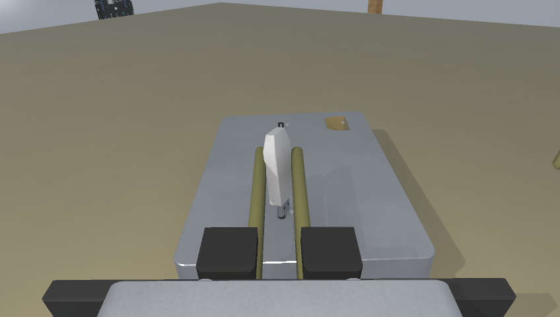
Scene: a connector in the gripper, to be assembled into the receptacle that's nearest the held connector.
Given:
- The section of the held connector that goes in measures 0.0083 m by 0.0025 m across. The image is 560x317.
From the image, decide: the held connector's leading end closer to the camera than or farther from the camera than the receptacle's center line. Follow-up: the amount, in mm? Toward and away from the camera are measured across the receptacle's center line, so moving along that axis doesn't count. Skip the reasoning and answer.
1 mm closer
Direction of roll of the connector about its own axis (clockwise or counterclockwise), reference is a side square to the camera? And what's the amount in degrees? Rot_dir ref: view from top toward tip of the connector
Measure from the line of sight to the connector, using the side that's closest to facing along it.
28° clockwise
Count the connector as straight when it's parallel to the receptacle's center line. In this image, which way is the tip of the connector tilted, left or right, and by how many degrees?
Right, 3 degrees
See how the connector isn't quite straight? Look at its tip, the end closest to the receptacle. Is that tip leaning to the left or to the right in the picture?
Right
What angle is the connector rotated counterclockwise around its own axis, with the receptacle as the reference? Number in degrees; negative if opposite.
-25
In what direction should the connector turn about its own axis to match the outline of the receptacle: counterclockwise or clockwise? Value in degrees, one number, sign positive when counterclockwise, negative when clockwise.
25
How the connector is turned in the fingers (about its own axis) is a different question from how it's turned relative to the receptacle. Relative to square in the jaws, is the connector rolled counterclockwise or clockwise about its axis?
Clockwise
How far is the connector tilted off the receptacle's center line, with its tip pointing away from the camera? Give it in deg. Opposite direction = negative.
-8
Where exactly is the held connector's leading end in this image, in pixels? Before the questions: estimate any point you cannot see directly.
(284, 212)
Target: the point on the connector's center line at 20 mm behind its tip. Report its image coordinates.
(279, 169)
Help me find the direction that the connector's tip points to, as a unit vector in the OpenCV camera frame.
[0.10, 0.92, 0.38]
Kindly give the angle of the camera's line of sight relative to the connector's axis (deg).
59
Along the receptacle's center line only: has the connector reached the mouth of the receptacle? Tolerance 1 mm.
Yes
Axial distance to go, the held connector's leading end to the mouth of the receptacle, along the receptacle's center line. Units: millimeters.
1 mm
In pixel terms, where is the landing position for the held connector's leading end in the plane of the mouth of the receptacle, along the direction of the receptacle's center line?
(284, 213)
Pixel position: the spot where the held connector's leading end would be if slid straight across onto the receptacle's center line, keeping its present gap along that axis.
(281, 211)
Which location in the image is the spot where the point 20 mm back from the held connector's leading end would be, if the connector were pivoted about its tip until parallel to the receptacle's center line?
(282, 172)
